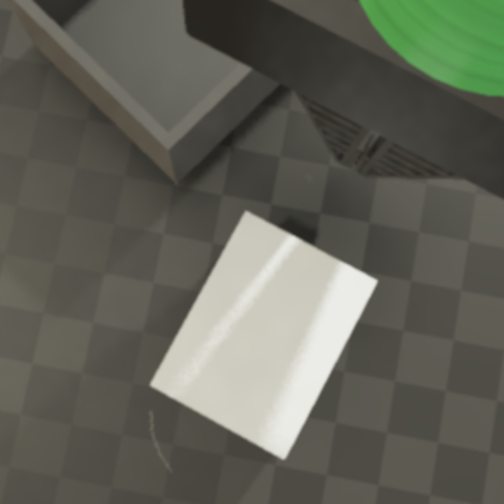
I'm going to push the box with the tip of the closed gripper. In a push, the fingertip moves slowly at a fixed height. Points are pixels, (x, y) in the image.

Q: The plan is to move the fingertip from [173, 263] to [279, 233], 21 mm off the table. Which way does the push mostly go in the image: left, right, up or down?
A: right

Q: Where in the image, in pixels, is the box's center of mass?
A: [262, 333]

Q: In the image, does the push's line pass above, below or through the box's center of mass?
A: Above it

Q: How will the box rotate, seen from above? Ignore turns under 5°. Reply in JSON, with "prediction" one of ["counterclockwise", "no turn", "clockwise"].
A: {"prediction": "clockwise"}
